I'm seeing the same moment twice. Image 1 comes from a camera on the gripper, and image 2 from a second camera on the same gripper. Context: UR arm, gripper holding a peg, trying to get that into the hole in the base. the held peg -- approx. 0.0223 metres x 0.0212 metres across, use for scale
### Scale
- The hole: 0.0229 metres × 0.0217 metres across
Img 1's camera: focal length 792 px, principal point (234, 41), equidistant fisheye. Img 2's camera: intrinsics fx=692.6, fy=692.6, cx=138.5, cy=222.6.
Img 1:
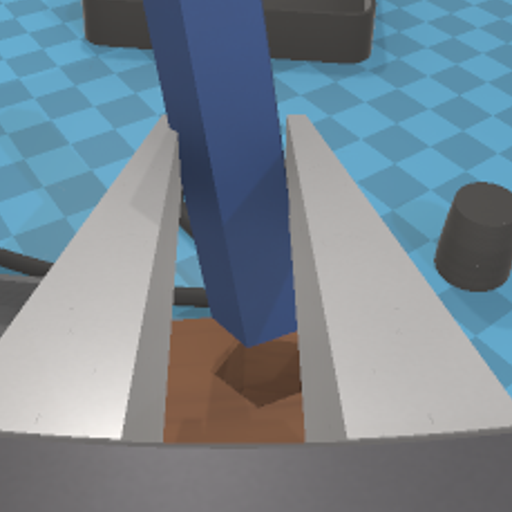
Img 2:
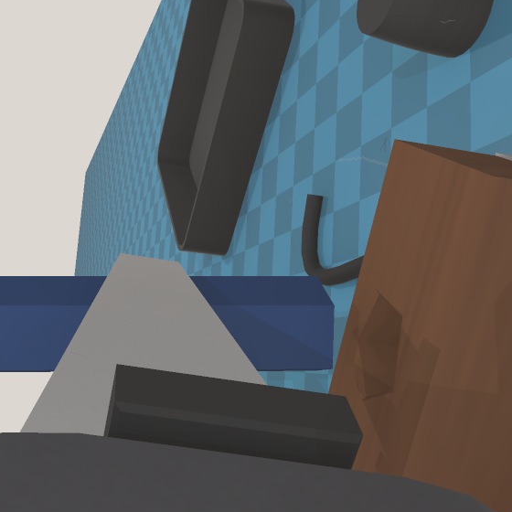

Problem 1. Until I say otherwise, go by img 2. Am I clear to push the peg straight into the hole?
Not yet. Tilt the peg's tail end 8 degrees toward the top of the picture and 3 degrees nearer to the camera, pivoting on its tip. Twist it 7 degrees anticlockwise, as seen from its tail end. Move the peg 3 mm toward the bottom of the picture and 7 mm nearer to the camera. Then guide it straight in.

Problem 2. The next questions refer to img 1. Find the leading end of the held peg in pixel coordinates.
(262, 311)

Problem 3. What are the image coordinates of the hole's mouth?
(267, 365)

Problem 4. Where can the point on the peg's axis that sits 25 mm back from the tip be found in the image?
(247, 226)

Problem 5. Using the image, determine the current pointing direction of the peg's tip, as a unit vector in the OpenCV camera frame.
[0.15, 0.90, 0.40]

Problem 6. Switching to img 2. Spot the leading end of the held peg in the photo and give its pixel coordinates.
(320, 327)

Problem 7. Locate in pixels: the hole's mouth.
(375, 346)

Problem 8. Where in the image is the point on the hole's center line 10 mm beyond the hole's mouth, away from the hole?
(331, 340)

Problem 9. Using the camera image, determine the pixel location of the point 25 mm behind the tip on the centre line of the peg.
(210, 327)

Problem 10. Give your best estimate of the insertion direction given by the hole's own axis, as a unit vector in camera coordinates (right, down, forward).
[0.99, 0.15, 0.08]

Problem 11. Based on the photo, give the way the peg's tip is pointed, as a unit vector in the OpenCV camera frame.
[1.00, 0.00, 0.04]

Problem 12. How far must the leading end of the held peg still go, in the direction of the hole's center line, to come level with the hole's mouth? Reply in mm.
10 mm

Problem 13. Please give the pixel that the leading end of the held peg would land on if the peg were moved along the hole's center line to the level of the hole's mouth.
(363, 333)

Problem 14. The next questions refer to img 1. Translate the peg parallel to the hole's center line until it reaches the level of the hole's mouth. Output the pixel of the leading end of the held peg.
(261, 342)
